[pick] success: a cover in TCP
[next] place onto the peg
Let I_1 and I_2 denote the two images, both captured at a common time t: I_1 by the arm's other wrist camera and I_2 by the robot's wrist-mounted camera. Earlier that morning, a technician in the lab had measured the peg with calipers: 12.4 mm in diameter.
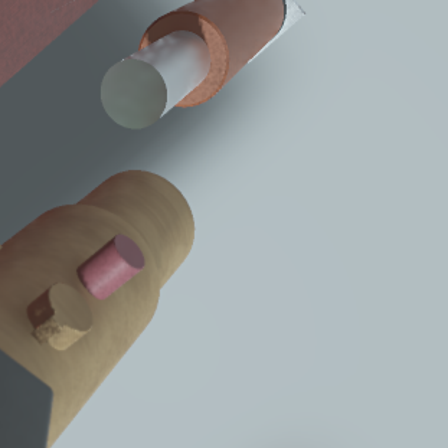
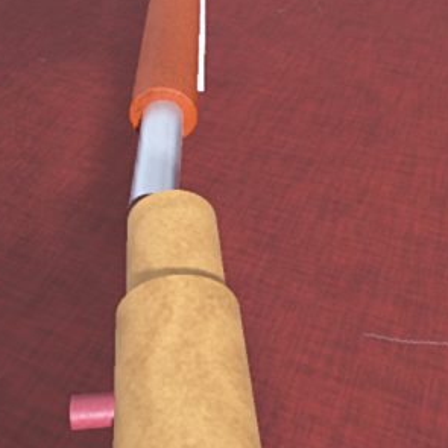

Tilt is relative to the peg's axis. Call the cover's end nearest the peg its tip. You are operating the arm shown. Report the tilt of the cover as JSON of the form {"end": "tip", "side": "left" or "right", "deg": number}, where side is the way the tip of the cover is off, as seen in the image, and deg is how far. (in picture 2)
{"end": "tip", "side": "left", "deg": 6}

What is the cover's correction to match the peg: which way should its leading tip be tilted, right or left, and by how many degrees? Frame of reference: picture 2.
Right, 6 degrees

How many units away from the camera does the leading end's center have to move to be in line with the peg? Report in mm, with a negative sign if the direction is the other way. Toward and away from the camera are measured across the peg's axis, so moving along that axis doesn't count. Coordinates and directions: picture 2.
17.9

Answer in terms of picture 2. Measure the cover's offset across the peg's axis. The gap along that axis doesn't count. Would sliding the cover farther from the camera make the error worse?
No

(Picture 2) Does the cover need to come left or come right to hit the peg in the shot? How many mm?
Left, 4.6 mm
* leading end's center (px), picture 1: [141, 224]
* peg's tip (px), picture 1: [133, 94]
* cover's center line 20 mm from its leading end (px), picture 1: [97, 267]
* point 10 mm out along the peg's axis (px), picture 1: [119, 104]
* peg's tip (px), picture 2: [152, 211]
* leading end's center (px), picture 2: [171, 222]
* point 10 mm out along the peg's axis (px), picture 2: [149, 239]
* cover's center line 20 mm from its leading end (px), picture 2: [176, 296]
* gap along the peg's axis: 22.5 mm
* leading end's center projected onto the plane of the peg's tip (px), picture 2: [176, 157]
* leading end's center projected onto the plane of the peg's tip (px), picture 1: [170, 189]
